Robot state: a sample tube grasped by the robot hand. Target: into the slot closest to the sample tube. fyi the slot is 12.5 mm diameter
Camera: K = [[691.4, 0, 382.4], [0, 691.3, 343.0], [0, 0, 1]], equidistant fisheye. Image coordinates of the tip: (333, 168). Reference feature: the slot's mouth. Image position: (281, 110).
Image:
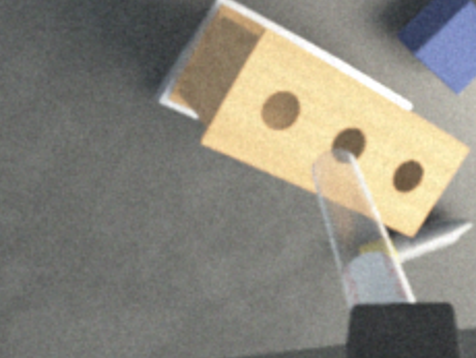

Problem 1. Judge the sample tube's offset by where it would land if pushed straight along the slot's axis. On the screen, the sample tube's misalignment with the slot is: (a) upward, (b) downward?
(b) downward

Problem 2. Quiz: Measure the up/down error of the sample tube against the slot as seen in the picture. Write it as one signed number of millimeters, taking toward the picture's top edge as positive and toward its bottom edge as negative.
-3 mm

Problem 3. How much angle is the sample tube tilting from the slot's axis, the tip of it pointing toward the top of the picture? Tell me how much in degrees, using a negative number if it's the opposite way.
1

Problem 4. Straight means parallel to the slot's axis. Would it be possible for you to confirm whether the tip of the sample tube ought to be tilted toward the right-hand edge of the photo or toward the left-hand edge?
It ought to be tilted toward the left-hand edge.

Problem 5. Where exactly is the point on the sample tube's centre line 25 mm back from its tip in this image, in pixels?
(350, 216)

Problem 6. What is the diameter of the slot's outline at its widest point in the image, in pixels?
43

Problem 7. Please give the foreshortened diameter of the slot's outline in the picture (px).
37

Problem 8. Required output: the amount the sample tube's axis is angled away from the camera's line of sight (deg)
27

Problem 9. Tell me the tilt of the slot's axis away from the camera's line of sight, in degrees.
28

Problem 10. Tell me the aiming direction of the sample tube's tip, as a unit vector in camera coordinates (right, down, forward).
[-0.21, -0.64, 0.74]

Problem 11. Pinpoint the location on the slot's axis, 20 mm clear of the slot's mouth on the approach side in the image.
(307, 133)

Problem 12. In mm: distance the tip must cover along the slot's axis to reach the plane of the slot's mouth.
38 mm

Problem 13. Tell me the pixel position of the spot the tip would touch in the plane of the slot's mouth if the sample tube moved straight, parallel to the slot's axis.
(281, 120)

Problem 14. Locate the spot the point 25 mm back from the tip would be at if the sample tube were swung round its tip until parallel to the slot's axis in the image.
(380, 210)

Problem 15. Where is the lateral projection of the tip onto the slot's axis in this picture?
(334, 156)
